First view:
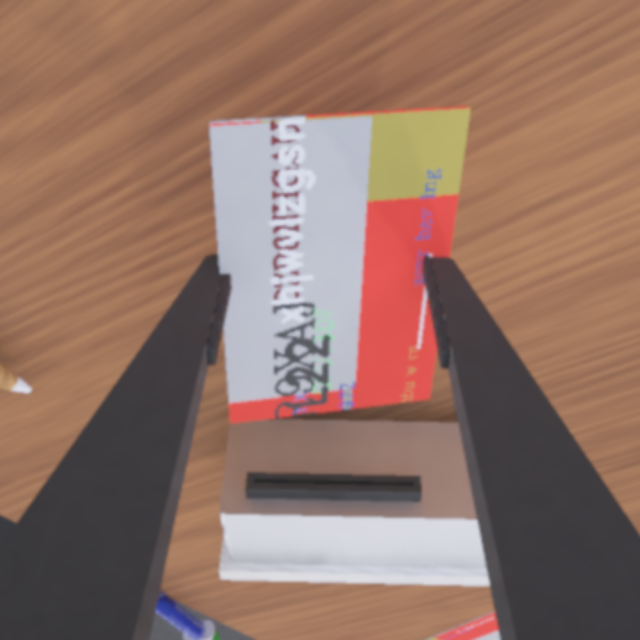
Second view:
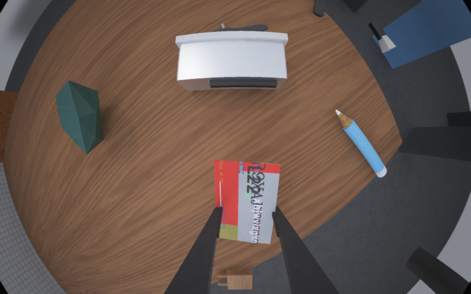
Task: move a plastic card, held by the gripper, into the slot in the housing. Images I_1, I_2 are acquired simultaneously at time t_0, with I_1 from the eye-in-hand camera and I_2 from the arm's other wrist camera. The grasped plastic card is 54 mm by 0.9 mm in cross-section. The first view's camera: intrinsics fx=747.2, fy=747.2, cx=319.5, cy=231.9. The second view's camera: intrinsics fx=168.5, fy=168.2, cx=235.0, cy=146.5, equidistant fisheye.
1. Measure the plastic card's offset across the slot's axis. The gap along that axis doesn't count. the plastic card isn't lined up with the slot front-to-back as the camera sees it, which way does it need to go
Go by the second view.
back, away from the camera

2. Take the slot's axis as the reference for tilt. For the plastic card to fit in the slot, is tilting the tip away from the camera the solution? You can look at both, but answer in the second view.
Yes

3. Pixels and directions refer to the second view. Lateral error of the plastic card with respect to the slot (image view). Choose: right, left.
Right
